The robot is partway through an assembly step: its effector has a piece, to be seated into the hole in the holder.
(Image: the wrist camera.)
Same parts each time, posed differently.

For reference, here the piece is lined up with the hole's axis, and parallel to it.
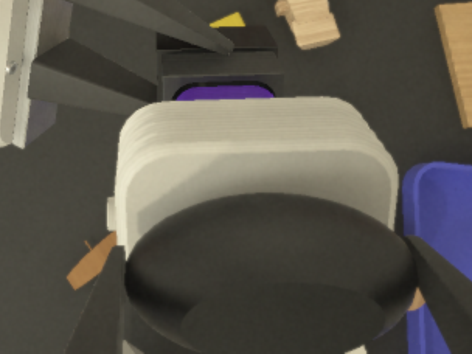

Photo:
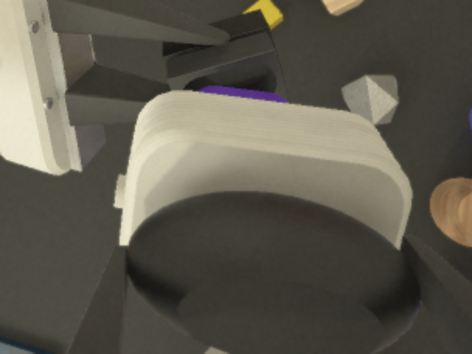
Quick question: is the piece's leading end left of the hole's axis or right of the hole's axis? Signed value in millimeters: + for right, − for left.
2
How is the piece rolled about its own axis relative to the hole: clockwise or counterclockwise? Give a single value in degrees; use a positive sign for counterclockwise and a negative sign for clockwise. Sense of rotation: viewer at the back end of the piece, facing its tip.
-24.2
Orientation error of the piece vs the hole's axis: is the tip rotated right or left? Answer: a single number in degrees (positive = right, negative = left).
2.0
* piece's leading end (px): (240, 109)
